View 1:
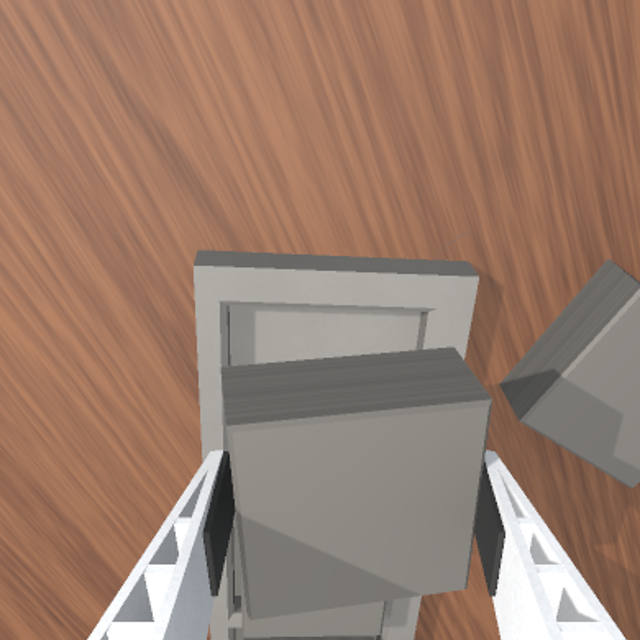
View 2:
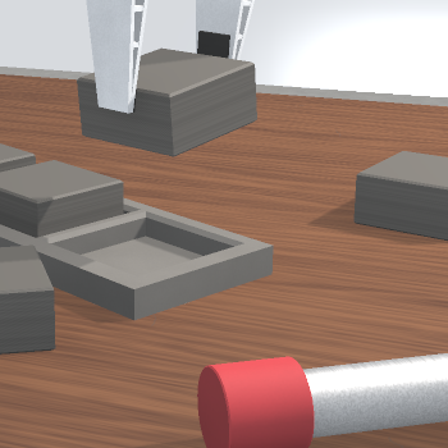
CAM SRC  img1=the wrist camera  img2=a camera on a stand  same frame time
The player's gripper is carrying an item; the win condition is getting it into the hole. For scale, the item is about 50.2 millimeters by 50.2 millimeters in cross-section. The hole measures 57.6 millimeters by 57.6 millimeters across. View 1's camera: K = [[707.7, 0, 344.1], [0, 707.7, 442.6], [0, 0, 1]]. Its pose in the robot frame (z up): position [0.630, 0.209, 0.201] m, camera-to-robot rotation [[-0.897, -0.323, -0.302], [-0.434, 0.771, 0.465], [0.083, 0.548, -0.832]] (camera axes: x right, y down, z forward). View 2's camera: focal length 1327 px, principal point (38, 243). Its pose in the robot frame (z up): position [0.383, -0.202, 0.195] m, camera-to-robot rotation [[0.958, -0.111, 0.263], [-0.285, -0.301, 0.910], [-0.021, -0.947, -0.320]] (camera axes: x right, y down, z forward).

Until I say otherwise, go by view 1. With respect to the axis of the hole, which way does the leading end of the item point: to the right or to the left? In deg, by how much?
left, 6 degrees
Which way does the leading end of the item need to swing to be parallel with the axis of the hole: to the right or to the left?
right
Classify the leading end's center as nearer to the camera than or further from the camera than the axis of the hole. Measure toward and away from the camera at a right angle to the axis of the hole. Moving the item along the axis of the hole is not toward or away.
nearer
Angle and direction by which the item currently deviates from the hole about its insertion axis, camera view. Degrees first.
4° counterclockwise
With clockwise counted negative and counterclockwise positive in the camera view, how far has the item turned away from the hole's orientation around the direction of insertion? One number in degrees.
+4°
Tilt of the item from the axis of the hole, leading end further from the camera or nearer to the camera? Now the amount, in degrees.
nearer, 1 degree
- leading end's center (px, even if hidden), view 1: (339, 452)
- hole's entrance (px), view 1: (324, 399)
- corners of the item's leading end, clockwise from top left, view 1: (225, 368), (448, 349), (432, 519), (243, 543)
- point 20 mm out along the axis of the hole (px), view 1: (328, 435)
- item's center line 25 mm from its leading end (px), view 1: (362, 520)
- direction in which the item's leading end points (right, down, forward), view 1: [-0.19, -0.54, 0.82]
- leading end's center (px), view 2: (169, 129)
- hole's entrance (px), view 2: (142, 241)
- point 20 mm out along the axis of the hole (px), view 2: (142, 196)
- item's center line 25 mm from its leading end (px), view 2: (165, 69)
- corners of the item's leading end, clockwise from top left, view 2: (85, 136), (165, 104), (253, 122), (173, 156)
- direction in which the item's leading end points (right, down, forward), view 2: [0.10, 0.92, 0.38]
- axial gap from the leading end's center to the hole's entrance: 52.0 mm
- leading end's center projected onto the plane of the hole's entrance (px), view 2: (168, 250)
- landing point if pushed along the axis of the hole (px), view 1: (326, 353)
